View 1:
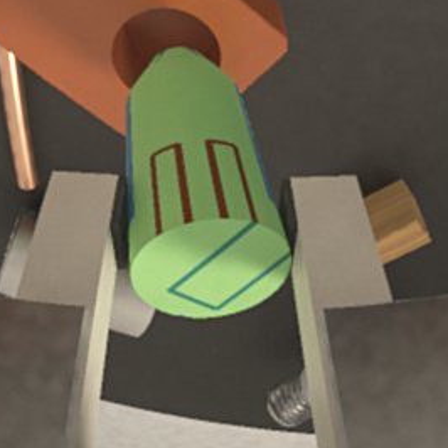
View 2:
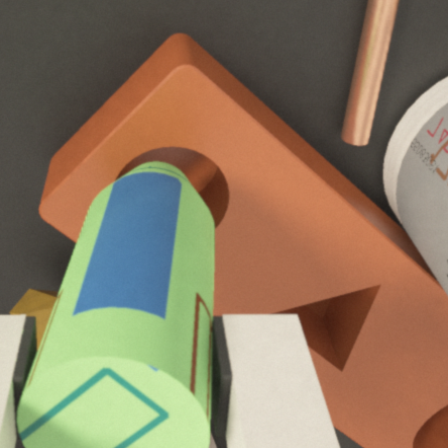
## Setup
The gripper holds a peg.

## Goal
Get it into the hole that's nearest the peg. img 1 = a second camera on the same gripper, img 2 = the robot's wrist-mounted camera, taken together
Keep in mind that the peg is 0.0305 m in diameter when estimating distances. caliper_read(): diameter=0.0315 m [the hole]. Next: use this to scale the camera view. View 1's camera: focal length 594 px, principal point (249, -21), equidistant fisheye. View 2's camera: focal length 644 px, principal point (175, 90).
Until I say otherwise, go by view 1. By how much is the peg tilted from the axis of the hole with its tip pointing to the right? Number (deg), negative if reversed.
-7
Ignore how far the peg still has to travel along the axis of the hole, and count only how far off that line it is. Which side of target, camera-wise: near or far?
Far.
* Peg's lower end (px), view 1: (178, 73)
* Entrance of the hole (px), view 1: (166, 57)
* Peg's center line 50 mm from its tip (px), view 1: (198, 196)
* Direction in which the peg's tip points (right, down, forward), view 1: [-0.18, -0.40, 0.90]
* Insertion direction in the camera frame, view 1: [-0.06, -0.39, 0.92]
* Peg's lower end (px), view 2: (157, 191)
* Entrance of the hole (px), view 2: (170, 199)
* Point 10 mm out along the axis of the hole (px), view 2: (172, 221)
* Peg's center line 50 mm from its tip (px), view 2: (131, 331)
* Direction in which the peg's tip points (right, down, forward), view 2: [0.07, -0.38, 0.92]
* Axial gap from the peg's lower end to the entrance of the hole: 2.2 mm
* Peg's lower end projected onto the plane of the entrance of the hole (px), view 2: (157, 186)
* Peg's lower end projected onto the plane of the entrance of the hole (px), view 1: (178, 69)
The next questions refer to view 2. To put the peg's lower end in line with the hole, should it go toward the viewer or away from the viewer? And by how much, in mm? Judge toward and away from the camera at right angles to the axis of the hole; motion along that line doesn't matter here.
Away, 4.2 mm
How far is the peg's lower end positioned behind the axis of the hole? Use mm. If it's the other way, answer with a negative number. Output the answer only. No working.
-4.2
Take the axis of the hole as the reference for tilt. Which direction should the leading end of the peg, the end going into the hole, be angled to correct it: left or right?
left
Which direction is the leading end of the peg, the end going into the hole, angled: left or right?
right
